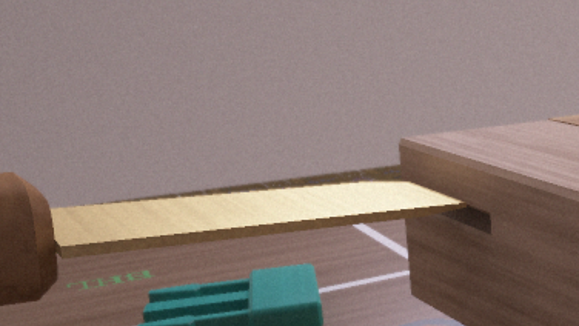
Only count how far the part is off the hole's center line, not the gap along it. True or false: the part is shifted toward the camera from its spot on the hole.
True
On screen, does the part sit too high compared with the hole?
Yes
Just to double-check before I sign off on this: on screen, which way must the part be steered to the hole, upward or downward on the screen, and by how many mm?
Downward, 3.4 mm
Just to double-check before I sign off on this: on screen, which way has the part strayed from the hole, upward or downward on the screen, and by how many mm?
Upward, 3.4 mm
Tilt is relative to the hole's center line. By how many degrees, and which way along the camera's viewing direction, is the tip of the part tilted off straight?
2° away from the camera
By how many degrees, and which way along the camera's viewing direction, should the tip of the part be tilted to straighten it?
2° toward the camera
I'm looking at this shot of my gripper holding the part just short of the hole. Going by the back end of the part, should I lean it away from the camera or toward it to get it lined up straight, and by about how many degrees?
Away from the camera, 2°
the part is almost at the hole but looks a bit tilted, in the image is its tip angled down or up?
its tip is angled down.
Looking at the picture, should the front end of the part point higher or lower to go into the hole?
higher
